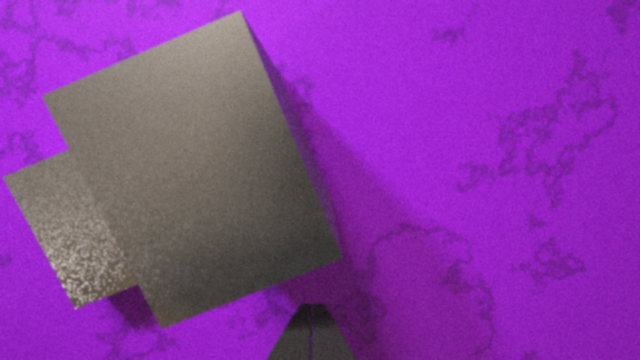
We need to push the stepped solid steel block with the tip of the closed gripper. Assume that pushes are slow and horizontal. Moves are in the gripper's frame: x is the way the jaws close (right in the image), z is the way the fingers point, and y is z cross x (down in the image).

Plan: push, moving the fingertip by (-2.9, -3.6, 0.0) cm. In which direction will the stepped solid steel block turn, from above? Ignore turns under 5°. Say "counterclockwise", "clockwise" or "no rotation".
no rotation

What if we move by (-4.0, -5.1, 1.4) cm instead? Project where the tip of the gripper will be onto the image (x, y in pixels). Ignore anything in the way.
(197, 158)

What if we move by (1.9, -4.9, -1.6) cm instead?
(390, 181)
